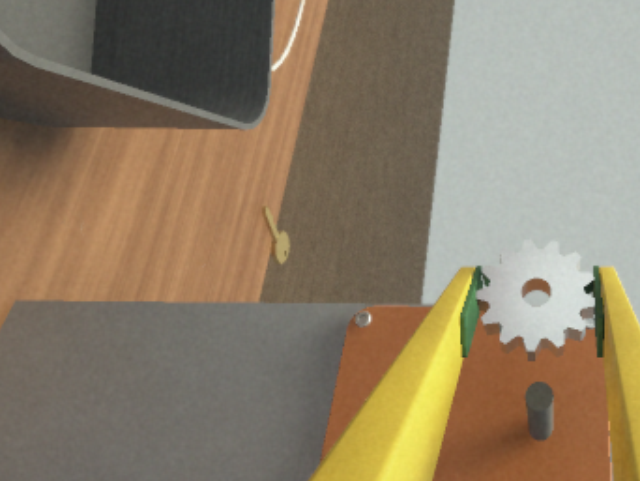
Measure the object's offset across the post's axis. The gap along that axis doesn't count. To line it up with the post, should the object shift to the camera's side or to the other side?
the camera's side
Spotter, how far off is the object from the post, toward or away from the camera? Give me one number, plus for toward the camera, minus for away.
-26.6 mm
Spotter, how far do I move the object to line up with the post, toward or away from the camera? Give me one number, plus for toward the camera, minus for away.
+26.6 mm
